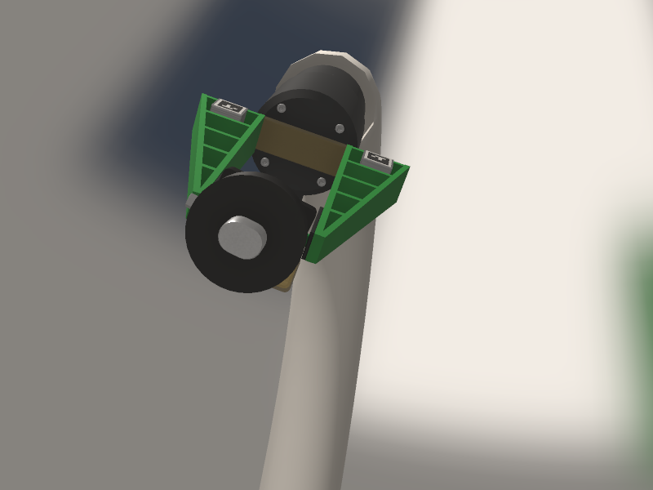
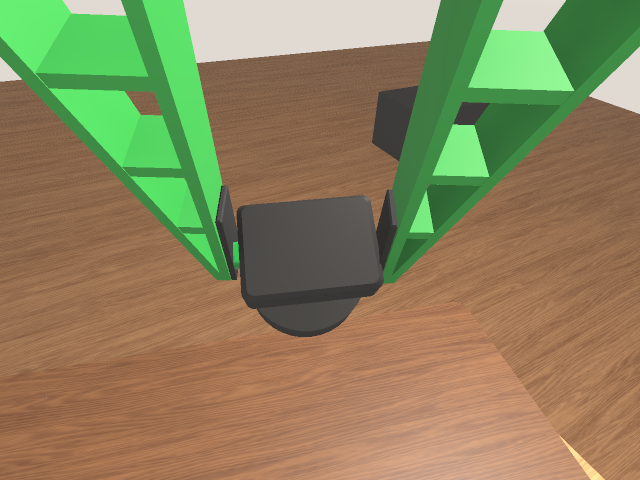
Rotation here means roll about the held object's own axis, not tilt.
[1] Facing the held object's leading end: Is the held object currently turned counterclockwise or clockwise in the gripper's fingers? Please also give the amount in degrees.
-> clockwise, 7.4 degrees
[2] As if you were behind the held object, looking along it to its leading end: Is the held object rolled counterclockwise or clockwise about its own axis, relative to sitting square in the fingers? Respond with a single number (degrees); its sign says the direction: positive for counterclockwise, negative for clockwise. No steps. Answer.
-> 7.4
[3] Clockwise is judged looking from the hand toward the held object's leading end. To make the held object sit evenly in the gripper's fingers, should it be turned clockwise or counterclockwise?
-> clockwise
